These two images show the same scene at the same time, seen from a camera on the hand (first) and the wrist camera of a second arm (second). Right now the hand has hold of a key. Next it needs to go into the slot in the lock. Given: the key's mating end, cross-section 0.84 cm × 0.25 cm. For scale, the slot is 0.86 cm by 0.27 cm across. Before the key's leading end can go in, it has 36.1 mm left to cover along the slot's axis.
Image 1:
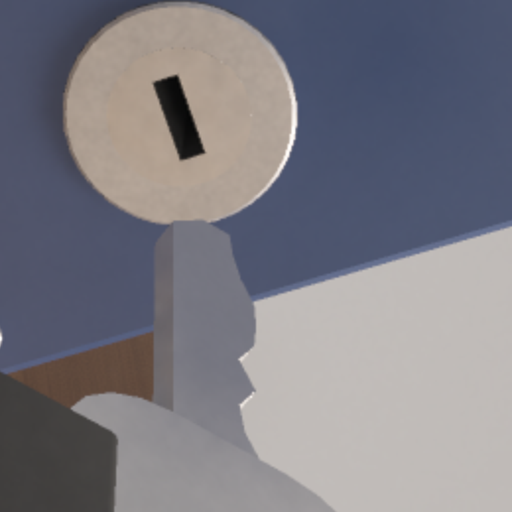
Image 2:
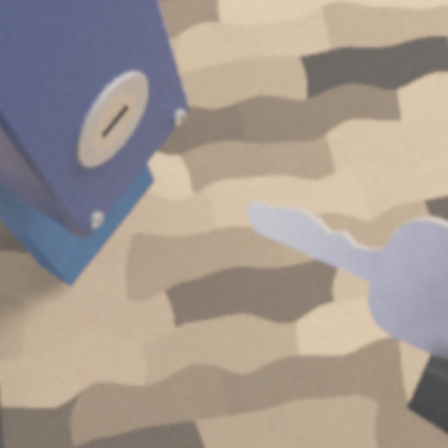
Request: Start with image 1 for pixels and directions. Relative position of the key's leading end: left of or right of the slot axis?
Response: Right
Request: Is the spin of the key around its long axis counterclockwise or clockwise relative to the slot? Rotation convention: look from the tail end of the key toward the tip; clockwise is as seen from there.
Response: Counterclockwise
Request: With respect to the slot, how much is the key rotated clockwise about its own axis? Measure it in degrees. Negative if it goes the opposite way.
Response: -36
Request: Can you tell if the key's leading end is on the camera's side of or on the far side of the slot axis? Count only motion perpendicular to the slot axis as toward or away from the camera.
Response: Camera's side
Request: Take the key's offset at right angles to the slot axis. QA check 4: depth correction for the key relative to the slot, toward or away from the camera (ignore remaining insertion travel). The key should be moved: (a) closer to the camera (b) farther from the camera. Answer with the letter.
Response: b
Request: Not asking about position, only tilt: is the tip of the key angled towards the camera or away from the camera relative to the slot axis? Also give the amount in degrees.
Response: Towards, 9 degrees
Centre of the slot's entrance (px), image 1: [179, 117]
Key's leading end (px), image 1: [207, 238]
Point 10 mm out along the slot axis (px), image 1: [174, 150]
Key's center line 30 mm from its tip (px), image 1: [216, 474]
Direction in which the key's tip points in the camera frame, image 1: [-0.01, -0.54, 0.84]
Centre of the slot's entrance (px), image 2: [114, 121]
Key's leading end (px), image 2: [250, 205]
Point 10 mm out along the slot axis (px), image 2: [152, 145]
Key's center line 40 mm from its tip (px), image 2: [432, 285]
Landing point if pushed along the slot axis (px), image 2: [110, 113]
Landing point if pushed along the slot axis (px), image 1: [219, 103]
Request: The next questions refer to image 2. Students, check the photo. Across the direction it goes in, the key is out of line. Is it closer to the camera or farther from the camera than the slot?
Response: Closer
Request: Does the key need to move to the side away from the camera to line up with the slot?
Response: Yes
